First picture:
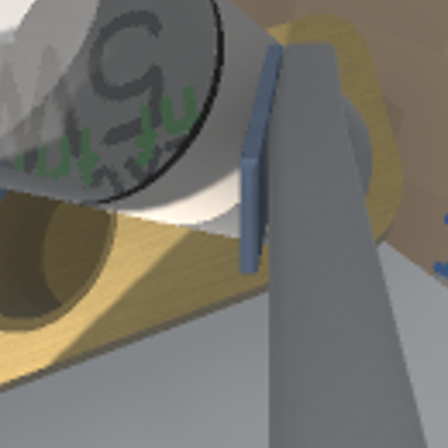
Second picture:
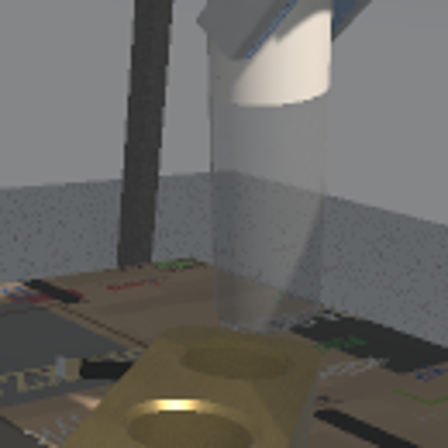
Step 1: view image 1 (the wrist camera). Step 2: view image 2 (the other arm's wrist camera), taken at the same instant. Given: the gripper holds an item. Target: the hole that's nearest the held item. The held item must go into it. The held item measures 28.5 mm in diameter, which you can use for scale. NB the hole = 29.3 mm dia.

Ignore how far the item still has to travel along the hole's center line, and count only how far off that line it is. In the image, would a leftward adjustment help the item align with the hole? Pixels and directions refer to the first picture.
Yes
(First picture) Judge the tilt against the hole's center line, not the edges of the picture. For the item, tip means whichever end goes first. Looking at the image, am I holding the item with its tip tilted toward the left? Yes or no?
No
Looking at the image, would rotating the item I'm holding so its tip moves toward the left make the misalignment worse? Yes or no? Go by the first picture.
No
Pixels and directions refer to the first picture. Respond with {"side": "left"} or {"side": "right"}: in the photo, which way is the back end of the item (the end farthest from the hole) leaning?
{"side": "left"}
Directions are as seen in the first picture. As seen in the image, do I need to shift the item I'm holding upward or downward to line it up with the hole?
upward
